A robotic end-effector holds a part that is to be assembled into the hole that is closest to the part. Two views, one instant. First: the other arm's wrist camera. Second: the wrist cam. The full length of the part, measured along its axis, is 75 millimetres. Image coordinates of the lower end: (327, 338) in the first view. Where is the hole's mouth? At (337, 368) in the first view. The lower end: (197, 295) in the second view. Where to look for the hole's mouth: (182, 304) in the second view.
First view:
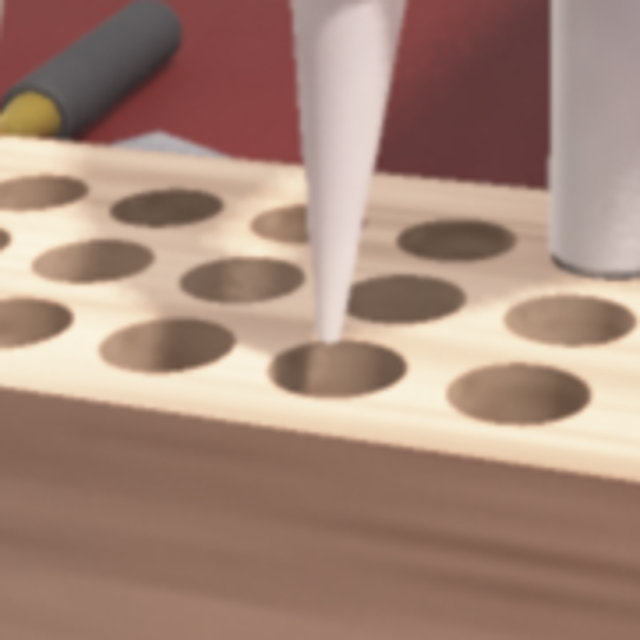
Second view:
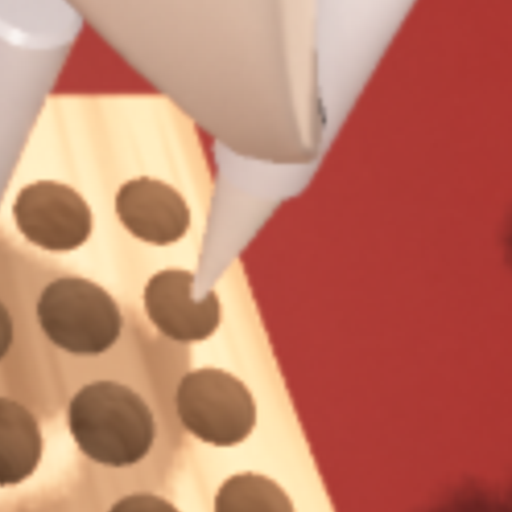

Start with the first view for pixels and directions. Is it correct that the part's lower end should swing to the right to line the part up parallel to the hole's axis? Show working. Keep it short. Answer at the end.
Lower end at (327, 338)
20 mm back along its center line: (342, 102)
If it were straight, that would be at (319, 108)
The difference has a component of 22.7 px to the right
At about 12.54 px/mm, that's 22.7 / 12.54 = 1.8 mm
Its upper end leans asin(1.8 / 20) = 5° that way, so its lower end points to the left
Answer: yes
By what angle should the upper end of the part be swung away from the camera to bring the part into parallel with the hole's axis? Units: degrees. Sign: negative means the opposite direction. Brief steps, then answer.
If it were straight, the part would be seen about 66° from end-on
It's seen about 72° from end-on
Its upper end leans 72 - 66 = 6° further from the camera, so its lower end points nearer to the camera
Answer: -6
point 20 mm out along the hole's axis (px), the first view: (329, 142)
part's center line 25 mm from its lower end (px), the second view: (246, 192)
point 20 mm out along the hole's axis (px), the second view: (238, 230)
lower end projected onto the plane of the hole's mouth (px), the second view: (189, 306)
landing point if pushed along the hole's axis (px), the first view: (329, 372)
